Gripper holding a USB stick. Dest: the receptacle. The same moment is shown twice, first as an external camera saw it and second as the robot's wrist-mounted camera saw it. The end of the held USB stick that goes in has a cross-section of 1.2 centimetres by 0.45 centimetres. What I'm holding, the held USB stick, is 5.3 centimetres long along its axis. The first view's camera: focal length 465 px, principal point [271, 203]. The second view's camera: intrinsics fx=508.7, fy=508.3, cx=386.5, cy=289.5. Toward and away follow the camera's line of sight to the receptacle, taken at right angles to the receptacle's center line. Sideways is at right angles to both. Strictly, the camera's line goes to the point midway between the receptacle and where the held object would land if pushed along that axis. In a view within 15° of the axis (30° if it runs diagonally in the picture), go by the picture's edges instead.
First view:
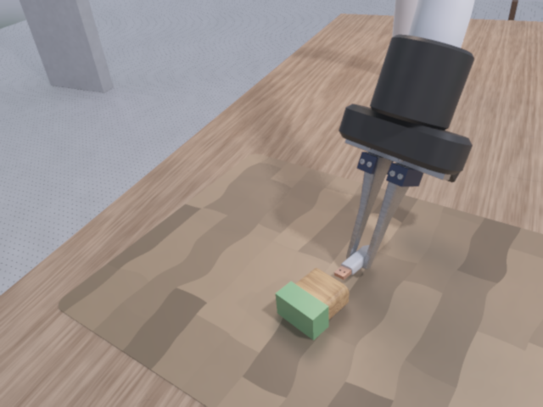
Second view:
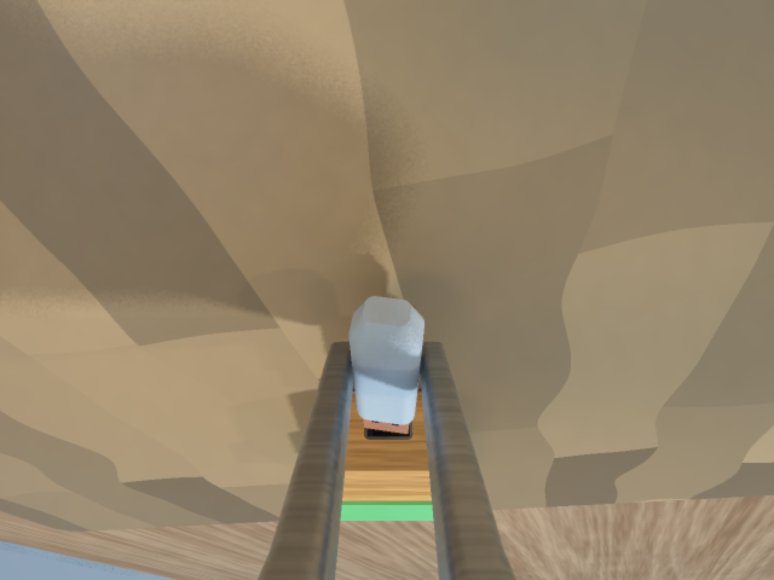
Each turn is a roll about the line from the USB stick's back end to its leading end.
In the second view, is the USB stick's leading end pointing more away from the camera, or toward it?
away
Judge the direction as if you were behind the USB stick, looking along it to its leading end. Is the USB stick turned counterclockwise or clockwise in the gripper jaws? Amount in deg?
9 degrees clockwise
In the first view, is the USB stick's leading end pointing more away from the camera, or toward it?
toward
